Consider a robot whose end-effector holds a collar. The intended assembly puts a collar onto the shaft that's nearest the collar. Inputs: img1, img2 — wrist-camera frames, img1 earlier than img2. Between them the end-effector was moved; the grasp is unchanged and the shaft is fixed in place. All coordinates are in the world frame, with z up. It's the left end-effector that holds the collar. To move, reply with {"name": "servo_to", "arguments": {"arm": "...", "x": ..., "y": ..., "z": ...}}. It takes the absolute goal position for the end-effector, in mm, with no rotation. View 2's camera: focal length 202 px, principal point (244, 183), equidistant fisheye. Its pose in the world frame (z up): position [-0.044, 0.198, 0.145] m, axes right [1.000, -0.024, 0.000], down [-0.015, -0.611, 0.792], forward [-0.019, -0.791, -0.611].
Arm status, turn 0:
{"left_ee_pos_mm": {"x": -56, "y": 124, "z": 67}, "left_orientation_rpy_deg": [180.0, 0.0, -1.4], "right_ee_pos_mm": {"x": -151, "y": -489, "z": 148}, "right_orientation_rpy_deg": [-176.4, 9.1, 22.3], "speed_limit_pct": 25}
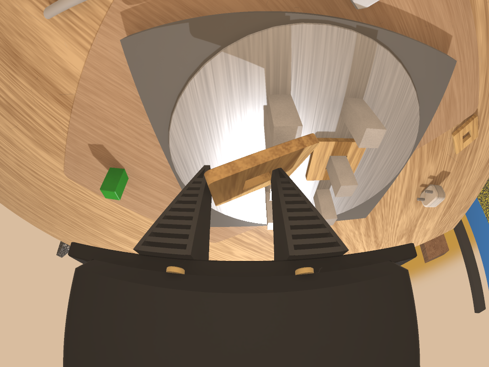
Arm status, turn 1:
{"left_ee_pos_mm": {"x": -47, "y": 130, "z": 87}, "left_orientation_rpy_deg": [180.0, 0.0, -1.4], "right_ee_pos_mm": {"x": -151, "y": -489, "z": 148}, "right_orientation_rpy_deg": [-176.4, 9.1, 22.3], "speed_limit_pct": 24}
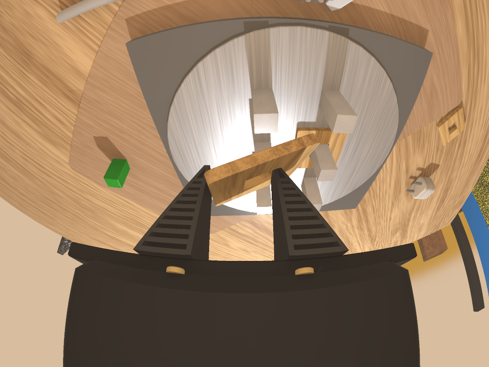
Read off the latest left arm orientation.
[180.0, 0.0, -1.4]
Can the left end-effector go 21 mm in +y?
{"name": "servo_to", "arguments": {"arm": "left", "x": -47, "y": 151, "z": 87}}
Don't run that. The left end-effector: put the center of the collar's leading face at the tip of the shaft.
{"name": "servo_to", "arguments": {"arm": "left", "x": -40, "y": 129, "z": 50}}
